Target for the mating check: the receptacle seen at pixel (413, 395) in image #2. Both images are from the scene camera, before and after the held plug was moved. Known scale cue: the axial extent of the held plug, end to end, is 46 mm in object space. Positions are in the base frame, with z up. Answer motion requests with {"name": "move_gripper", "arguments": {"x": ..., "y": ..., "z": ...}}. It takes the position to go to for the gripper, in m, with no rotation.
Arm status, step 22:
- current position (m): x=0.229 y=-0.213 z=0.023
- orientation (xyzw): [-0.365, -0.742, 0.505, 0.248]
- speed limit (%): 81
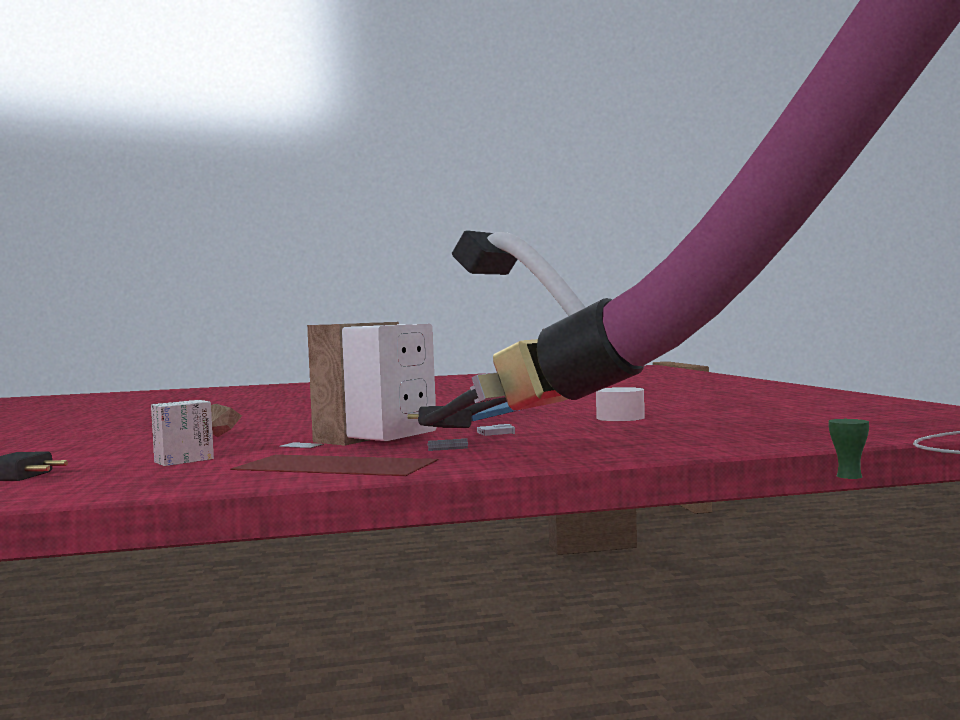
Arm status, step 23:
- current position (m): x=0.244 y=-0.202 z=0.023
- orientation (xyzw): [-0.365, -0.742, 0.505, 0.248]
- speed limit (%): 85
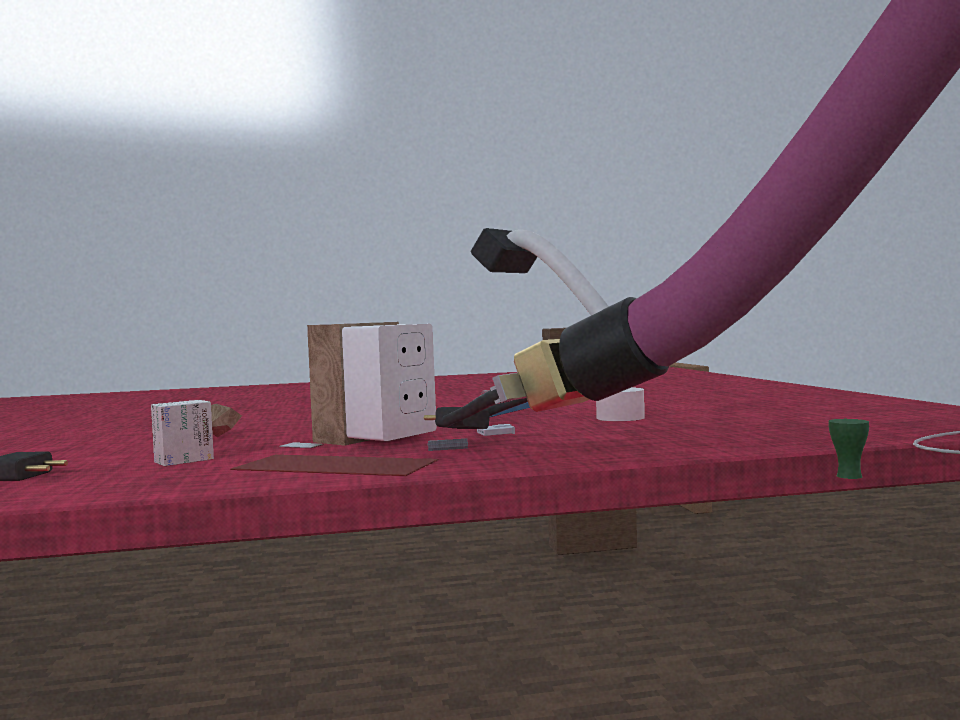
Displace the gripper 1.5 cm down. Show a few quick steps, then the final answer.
Now at x=0.244 y=-0.202 z=0.023
Move by x=0.000 y=0.000 z=-0.015
x: 0.244 + 0.000 = 0.244
y: -0.202 + 0.000 = -0.202
z: 0.023 - 0.015 = 0.008
Final answer: {"name": "move_gripper", "arguments": {"x": 0.244, "y": -0.202, "z": 0.008}}
